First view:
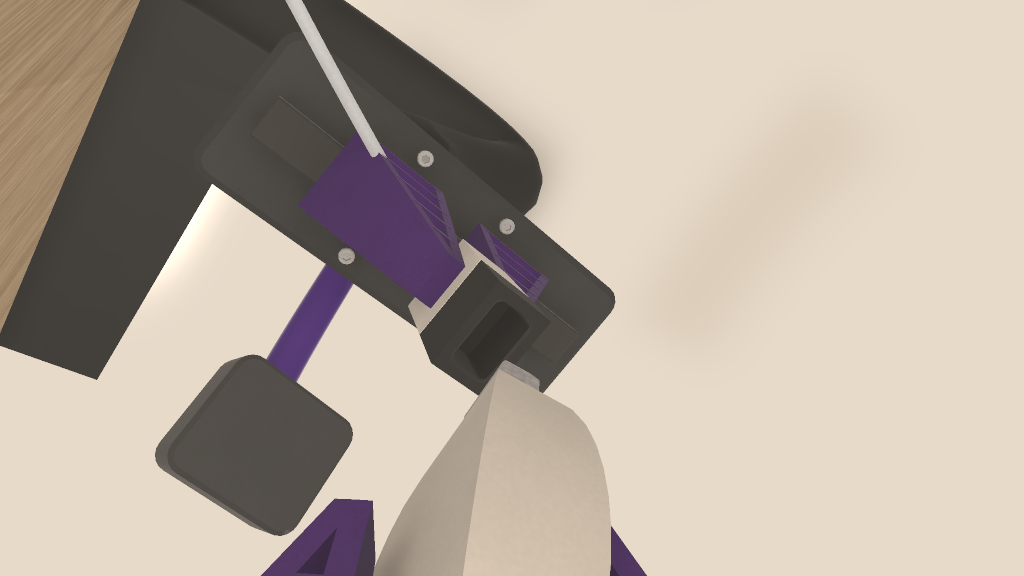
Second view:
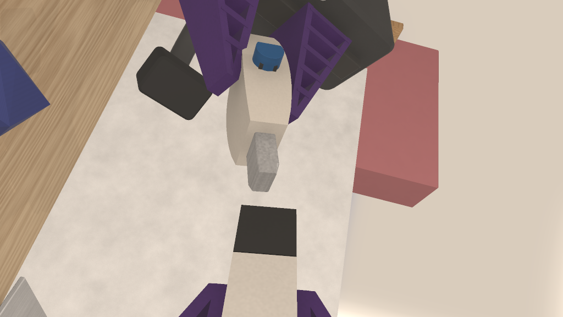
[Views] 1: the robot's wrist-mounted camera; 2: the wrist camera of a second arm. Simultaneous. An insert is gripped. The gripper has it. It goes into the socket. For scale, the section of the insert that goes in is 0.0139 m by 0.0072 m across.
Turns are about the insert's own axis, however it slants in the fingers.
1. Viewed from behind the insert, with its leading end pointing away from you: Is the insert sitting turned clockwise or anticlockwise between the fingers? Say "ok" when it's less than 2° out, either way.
clockwise

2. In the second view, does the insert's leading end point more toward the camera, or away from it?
toward

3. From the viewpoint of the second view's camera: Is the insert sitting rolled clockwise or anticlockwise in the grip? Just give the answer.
anticlockwise
